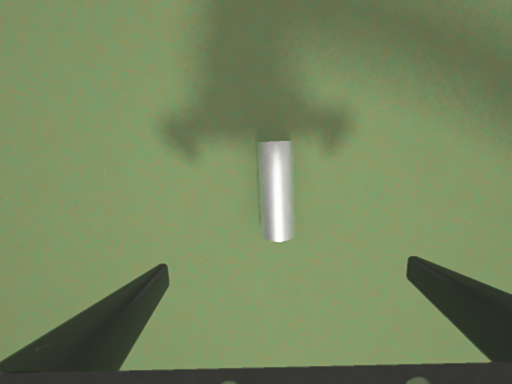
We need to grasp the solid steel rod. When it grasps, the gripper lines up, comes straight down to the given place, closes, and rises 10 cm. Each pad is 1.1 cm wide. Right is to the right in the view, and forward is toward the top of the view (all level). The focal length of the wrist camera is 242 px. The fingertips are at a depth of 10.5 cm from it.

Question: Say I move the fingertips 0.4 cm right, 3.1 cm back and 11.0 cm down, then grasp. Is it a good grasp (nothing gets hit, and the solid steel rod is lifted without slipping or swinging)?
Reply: No.

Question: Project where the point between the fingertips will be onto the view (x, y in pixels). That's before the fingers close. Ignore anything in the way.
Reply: (276, 239)

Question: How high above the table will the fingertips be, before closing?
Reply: 0.9 cm

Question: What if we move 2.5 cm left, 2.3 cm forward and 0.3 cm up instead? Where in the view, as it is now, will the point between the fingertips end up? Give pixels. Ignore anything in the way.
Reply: (227, 221)

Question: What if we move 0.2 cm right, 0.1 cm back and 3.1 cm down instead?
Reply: (283, 243)

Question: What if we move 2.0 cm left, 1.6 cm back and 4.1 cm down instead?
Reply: (246, 259)
